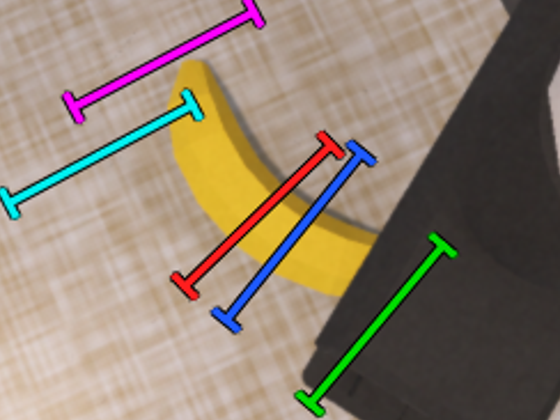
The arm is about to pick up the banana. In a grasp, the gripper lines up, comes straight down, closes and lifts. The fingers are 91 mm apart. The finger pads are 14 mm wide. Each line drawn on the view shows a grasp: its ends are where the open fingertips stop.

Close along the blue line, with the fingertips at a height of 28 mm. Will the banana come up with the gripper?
No.
